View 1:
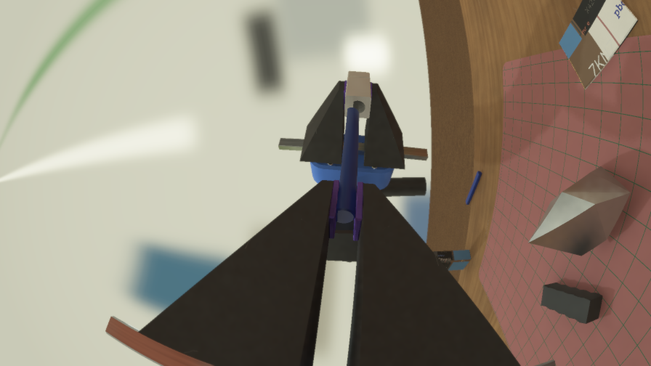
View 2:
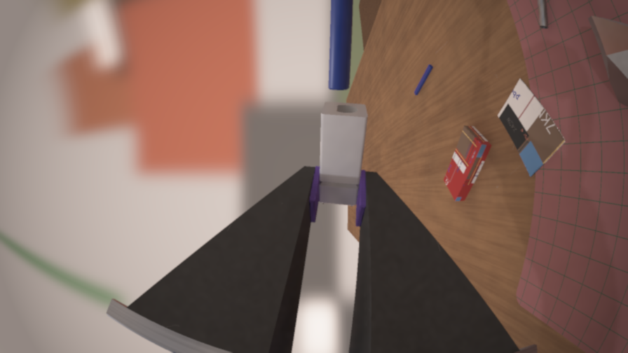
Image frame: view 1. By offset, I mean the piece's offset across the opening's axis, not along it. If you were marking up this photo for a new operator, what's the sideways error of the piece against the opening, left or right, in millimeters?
Left, 2.8 mm
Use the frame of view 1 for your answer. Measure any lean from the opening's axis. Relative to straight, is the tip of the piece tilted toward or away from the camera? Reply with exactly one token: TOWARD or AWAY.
AWAY
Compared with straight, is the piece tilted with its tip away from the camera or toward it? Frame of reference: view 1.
It's tilted with its tip away from the camera.
